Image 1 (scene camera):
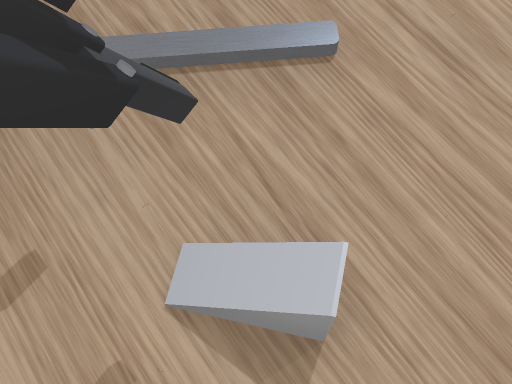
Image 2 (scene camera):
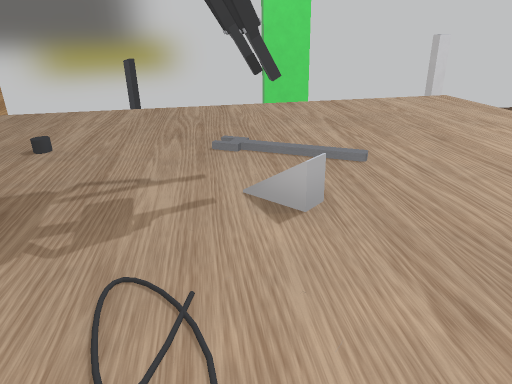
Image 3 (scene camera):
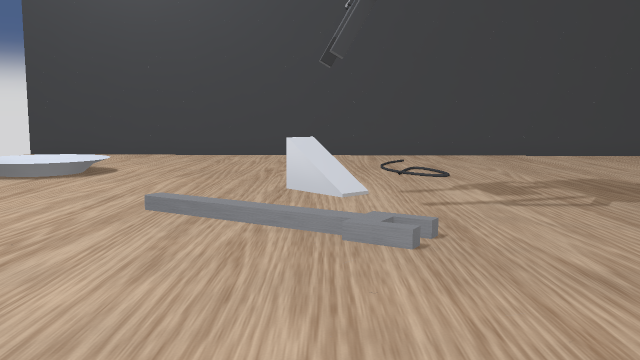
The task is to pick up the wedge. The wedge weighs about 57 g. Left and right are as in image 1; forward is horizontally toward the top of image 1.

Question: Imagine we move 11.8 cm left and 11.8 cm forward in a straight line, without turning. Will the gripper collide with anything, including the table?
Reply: No.
